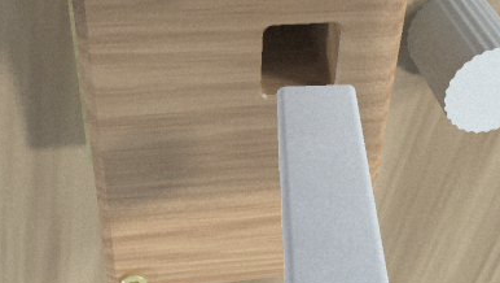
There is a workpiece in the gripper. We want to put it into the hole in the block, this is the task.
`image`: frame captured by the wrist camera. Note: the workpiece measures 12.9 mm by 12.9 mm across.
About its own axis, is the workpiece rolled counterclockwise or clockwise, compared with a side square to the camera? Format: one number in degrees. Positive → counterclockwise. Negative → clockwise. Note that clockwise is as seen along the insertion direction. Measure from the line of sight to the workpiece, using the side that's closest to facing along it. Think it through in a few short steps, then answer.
Across its leading end, its midline runs from (281, 117) to (349, 115)
Square to the camera, that would run from (281, 120) to (349, 112)
So it's rolled about 6° clockwise
=> -6

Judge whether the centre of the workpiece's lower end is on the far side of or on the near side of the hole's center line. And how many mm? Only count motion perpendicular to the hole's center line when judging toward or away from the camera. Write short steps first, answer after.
Leading end at (315, 116), hole at (300, 61)
Gap along the axis ≈ 13.2 mm
Pushed straight in, it lands at (298, 74)
Its miss has a component of 11.7 px to the far side
Scale that way ≈ 4.72 px/mm
Offset = 11.7 / 4.72 = 2.5 mm
=> Far side, 2.5 mm

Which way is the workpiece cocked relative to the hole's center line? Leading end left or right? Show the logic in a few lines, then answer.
Leading end at (315, 116)
30 mm back along its center line: (328, 235)
If it were straight, that would be at (363, 234)
The difference has a component of 32.7 px left
At about 6.99 px/mm, that's 32.7 / 6.99 = 4.7 mm
Its tail end leans asin(4.7 / 30) = 9° that way, so its leading end points right
=> Right

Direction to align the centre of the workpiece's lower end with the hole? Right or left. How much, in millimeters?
Right, 1.2 mm

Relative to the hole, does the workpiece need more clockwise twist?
Yes.

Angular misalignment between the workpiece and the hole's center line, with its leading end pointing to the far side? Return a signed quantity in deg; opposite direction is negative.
4

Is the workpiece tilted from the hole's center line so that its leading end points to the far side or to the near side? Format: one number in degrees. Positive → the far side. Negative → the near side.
4

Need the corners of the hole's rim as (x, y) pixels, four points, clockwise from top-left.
(263, 27), (342, 23), (334, 92), (260, 97)

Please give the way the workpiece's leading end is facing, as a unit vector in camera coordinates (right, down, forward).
[-0.04, -0.69, 0.73]
